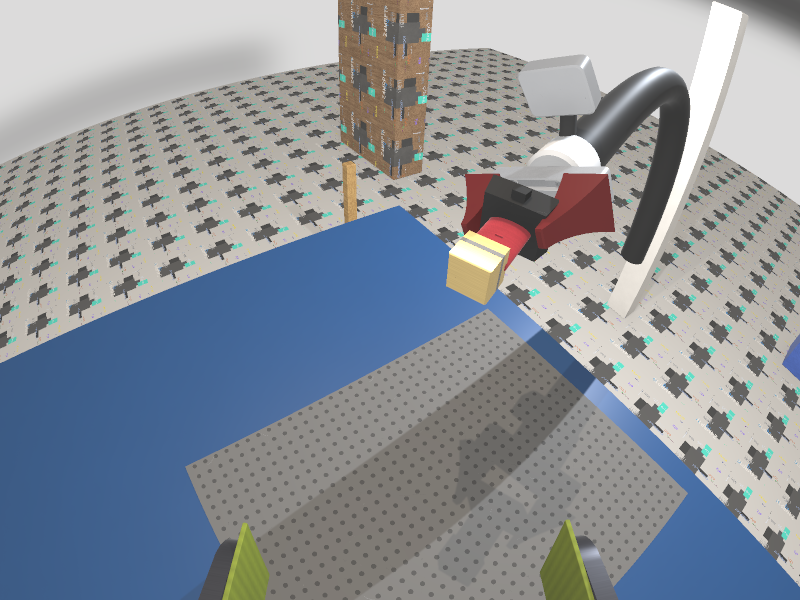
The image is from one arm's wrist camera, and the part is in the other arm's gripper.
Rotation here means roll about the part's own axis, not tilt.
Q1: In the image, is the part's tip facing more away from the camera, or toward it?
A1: toward

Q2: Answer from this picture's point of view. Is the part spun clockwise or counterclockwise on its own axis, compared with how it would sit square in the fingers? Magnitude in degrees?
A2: clockwise, 24°
